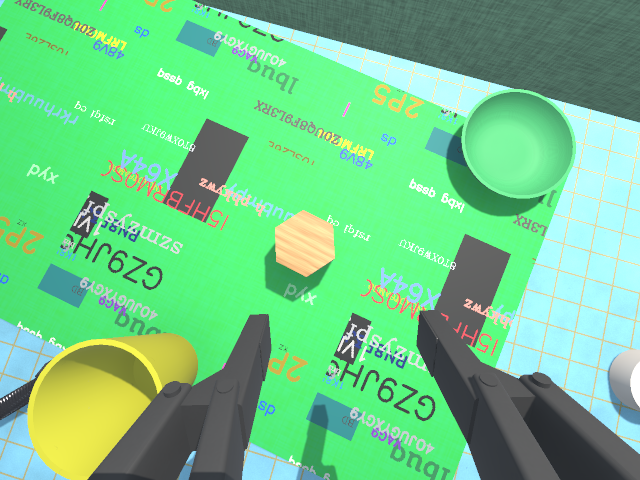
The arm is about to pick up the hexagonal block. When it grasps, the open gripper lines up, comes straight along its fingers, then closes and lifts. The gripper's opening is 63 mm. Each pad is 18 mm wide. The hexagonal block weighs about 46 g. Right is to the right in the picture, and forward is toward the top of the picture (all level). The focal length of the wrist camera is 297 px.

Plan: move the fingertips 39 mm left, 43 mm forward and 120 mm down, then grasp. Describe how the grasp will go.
A finger hits the hexagonal block on the way in.

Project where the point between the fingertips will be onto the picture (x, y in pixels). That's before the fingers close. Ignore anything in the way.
(286, 249)

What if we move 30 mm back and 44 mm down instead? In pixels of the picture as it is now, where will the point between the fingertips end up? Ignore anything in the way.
(338, 369)

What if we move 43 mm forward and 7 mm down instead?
(342, 232)
